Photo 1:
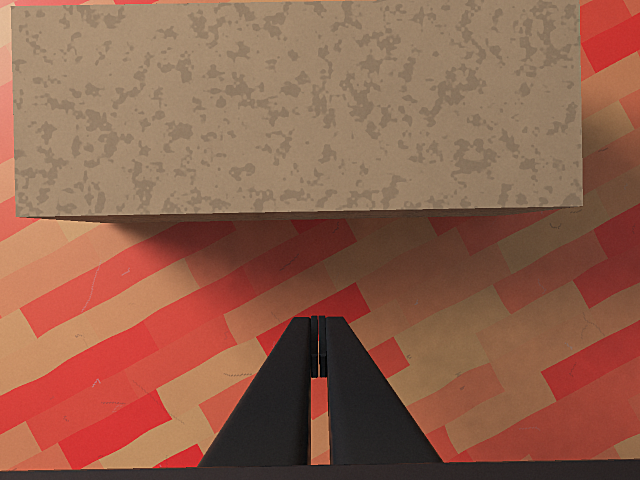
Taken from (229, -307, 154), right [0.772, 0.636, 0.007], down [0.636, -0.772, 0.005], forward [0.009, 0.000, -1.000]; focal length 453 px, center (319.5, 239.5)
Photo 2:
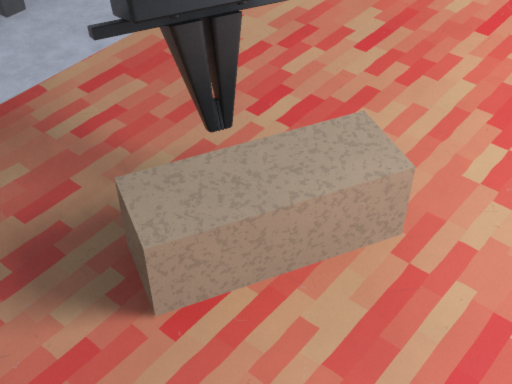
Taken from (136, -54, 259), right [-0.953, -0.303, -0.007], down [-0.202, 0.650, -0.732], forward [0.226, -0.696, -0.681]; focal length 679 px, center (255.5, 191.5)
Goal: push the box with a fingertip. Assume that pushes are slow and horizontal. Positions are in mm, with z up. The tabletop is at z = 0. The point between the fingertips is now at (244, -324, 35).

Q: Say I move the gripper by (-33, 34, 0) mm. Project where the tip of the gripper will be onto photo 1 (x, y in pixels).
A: (301, 145)

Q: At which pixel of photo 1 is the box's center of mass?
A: (301, 130)

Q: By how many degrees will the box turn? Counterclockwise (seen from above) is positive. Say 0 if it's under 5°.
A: 0
